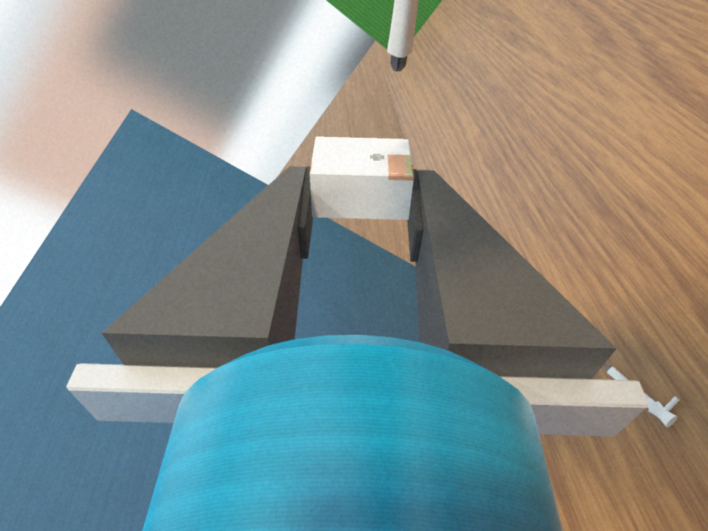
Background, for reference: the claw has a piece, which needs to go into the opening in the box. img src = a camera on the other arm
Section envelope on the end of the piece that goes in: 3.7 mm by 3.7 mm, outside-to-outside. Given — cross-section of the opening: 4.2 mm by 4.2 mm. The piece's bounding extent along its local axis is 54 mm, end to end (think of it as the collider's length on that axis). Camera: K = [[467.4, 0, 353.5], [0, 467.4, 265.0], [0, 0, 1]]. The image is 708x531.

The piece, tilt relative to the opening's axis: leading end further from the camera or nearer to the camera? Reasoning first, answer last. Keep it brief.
If it were straight, the piece would be seen about 69° from end-on
It's seen about 61° from end-on
Its tail end leans 69 - 61 = 8° nearer to the camera, so its leading end points further from the camera
=> Further

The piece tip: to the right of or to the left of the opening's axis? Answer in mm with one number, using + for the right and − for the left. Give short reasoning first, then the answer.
Leading end at (397, 69), opening at (377, 157)
Gap along the axis ≈ 26.0 mm
Pushed straight in, it lands at (390, 158)
Its miss has a component of 13.2 px to the right
Scale that way ≈ 3.37 px/mm
Offset = 13.2 / 3.37 = 3.9 mm
=> 3.9

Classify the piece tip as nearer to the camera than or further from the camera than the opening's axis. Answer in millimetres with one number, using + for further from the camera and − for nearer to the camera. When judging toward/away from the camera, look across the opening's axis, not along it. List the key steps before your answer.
Leading end at (397, 69), opening at (377, 157)
Gap along the axis ≈ 26.0 mm
Pushed straight in, it lands at (390, 158)
Its miss has a component of 0.2 px nearer to the camera
Scale that way ≈ 1.76 px/mm
Offset = 0.2 / 1.76 = 0.1 mm
=> -0.1

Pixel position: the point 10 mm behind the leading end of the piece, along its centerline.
(402, 30)

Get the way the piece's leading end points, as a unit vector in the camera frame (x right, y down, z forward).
[-0.05, 0.62, 0.78]

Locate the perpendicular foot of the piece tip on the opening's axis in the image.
(382, 68)
